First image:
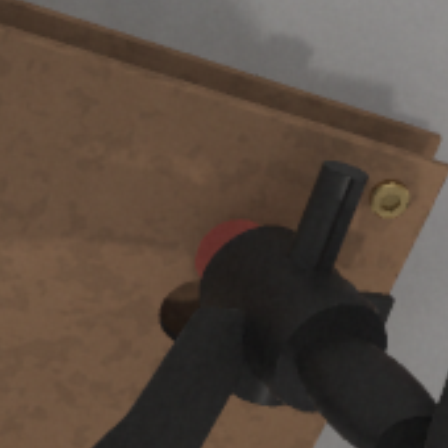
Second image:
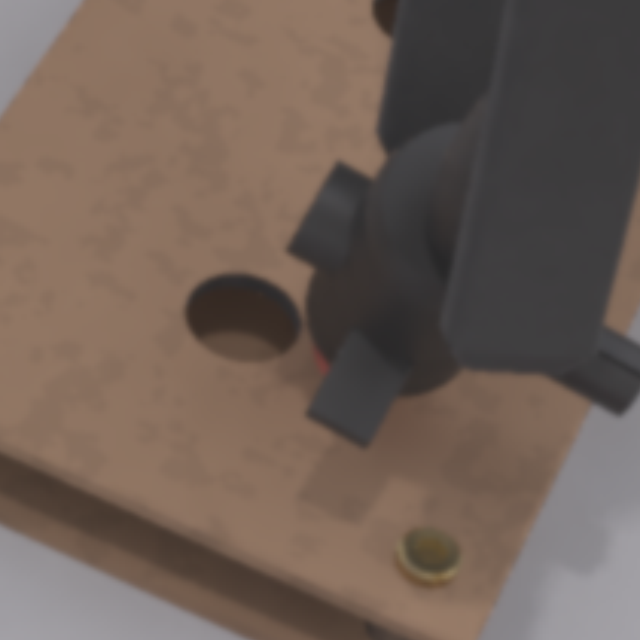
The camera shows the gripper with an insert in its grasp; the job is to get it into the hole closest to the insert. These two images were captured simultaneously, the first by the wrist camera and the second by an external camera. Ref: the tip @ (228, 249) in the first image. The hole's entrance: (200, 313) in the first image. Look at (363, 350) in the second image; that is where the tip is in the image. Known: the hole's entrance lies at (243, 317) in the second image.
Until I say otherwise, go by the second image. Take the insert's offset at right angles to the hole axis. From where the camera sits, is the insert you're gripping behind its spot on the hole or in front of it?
In front
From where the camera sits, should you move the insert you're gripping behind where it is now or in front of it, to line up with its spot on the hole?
Behind
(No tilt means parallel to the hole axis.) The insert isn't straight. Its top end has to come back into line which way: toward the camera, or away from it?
away
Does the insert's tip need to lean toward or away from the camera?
It needs to lean toward the camera.
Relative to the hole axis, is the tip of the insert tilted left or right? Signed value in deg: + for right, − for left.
-7
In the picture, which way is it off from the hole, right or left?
right
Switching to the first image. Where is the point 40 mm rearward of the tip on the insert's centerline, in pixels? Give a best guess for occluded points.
(392, 421)
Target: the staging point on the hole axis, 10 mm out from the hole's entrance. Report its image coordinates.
(200, 362)
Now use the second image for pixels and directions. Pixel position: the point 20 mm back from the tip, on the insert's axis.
(441, 249)
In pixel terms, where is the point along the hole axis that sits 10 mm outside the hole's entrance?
(269, 225)
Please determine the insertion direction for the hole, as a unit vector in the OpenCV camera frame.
[-0.08, 0.54, 0.84]
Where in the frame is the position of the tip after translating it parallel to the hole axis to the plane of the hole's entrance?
(359, 362)
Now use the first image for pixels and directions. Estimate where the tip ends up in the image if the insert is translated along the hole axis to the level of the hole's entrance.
(228, 243)
